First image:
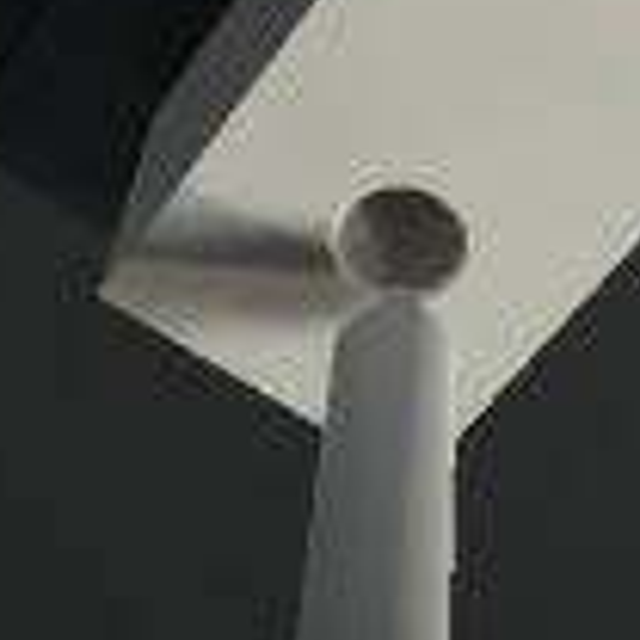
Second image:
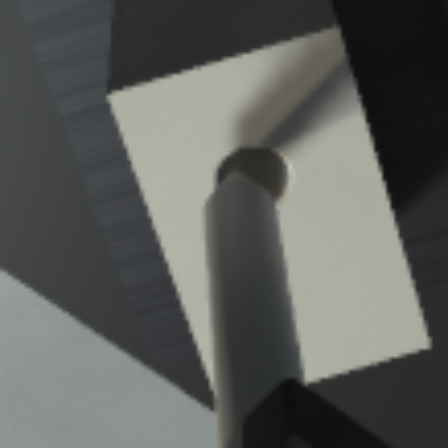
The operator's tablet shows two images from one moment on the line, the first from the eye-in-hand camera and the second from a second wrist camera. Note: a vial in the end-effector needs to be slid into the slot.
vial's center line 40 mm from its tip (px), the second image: [256, 355]
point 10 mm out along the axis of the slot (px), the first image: [394, 307]
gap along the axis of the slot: 3.0 mm
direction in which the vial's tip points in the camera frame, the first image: [0.06, -0.56, 0.83]
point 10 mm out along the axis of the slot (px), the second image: [258, 216]
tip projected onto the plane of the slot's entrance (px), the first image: [400, 280]
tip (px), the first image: [399, 298]

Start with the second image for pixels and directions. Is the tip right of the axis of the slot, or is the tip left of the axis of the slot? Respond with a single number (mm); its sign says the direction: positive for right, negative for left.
-2.6
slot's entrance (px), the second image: [253, 180]
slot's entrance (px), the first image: [399, 245]
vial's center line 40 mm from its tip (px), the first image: [375, 603]

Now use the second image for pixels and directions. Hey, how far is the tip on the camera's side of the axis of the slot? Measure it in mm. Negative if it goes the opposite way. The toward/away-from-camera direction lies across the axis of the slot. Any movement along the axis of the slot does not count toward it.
2.5

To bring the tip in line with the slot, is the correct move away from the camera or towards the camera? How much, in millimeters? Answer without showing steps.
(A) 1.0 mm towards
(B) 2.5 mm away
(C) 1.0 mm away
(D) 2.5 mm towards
B
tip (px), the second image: [235, 178]
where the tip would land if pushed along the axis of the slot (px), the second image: [234, 168]

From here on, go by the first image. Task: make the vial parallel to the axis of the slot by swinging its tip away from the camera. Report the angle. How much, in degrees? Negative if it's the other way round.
0
